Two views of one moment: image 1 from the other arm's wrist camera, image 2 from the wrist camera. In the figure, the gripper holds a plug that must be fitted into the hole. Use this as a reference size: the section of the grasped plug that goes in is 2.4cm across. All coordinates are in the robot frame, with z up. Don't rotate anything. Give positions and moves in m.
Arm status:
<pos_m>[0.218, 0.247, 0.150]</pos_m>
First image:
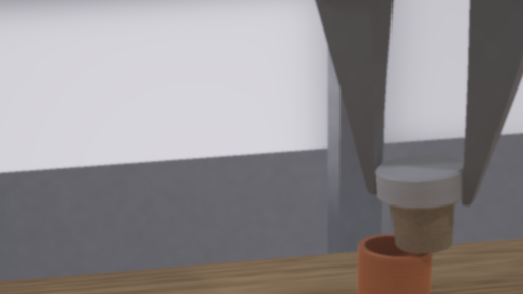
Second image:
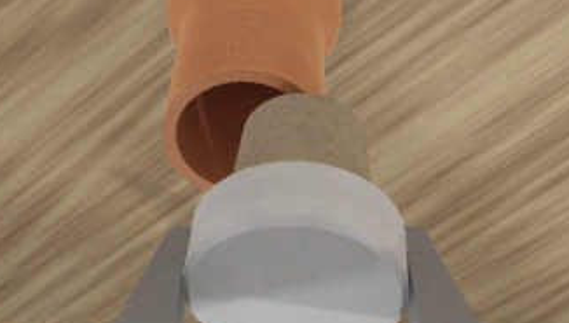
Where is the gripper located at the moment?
[0.218, 0.247, 0.150]
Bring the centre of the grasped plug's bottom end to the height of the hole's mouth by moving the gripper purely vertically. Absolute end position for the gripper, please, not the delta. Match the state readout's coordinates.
[0.218, 0.247, 0.147]
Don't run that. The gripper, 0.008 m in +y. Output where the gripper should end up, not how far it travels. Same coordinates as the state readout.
[0.218, 0.255, 0.150]
